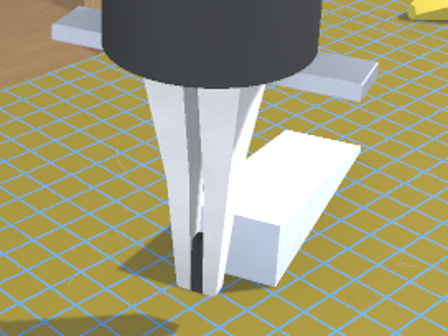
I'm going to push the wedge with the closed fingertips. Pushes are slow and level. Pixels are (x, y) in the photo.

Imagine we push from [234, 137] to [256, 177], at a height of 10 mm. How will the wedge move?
It slides, and turns clockwise by about 15° (seen from above).
